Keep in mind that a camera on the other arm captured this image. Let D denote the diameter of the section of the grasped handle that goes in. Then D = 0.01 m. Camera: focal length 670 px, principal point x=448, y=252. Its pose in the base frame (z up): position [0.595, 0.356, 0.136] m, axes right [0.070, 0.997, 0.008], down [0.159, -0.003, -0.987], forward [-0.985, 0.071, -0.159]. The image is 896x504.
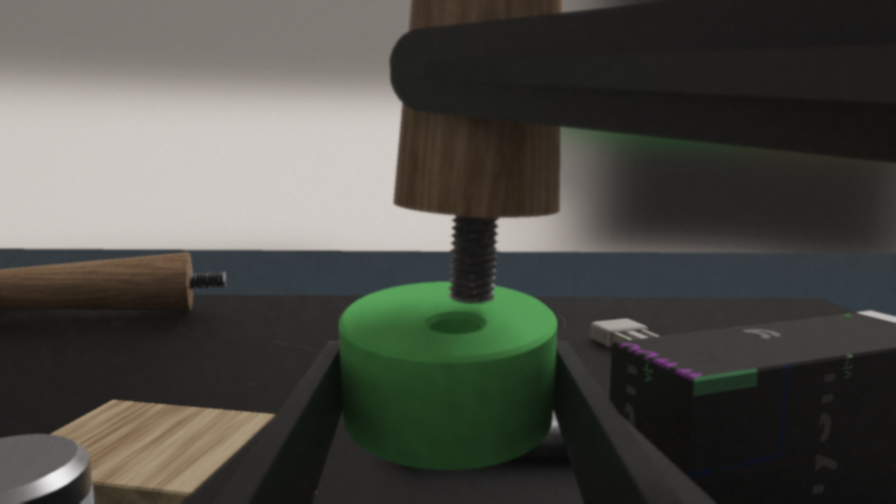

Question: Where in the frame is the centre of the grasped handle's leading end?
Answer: x=471, y=298
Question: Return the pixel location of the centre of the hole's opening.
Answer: x=455, y=322
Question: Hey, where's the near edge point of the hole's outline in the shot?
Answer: x=455, y=332
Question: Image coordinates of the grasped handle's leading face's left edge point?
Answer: x=448, y=297
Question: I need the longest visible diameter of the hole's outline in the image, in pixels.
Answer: 52 px
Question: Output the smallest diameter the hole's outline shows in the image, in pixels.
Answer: 19 px
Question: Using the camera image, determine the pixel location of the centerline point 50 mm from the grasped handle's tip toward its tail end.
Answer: x=483, y=51
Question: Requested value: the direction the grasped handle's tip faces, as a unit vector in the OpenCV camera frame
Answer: [-0.04, 0.98, 0.19]
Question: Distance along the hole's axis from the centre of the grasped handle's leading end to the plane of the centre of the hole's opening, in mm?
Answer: 3.1 mm
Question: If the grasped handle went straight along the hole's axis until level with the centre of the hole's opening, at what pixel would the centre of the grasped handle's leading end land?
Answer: x=471, y=312
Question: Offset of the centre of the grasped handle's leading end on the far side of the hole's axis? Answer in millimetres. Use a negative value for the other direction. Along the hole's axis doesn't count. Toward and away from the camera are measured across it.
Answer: 6.0
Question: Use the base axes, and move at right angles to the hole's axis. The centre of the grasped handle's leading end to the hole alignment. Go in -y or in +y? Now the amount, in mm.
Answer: -y, 3.7 mm
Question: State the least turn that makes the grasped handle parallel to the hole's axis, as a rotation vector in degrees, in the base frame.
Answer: [3, 4, 0]
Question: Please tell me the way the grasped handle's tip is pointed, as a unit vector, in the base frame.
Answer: [-0.04, -0.03, -1.00]
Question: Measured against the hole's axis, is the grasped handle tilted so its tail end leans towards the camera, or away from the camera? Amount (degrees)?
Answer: Away, 4 degrees
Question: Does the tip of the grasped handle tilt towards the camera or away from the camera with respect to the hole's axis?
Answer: Towards
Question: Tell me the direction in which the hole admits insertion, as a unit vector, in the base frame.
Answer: [-0.10, 0.02, -0.99]
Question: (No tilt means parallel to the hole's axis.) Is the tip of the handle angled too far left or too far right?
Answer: Too far left
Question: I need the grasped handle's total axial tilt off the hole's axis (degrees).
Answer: 5 degrees
